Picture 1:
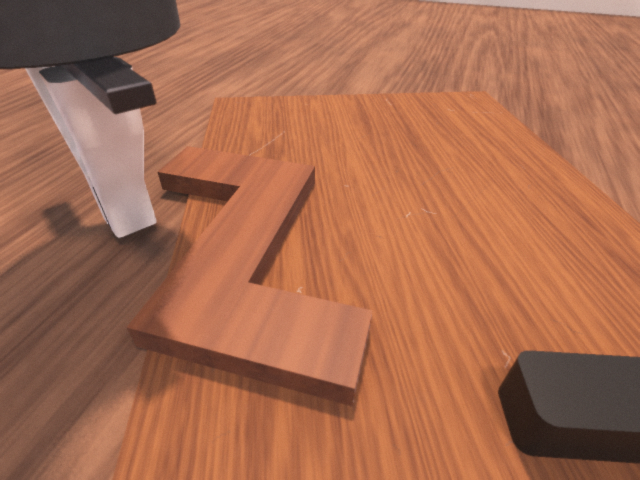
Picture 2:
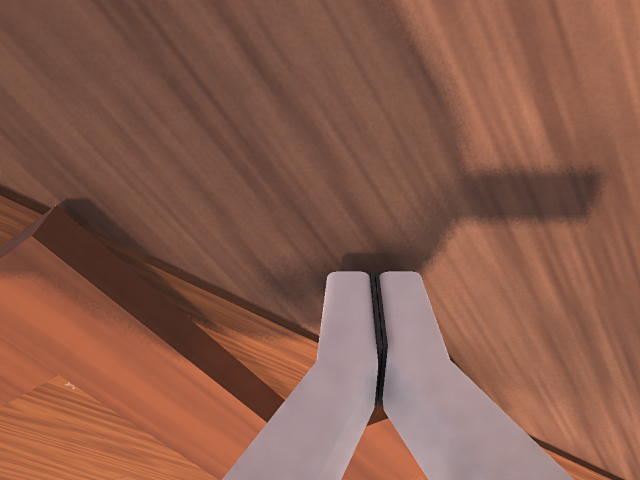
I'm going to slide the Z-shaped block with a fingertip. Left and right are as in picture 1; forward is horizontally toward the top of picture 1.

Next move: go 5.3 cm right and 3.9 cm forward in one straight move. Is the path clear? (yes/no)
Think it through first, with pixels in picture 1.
Path of the gripper's tip: [130, 219] to [255, 176]
Height above the table: 0.4 cm to 0.4 cm
After 2.5 cm, a finger hits the Z-shaped block at [186, 176].
Answer: no
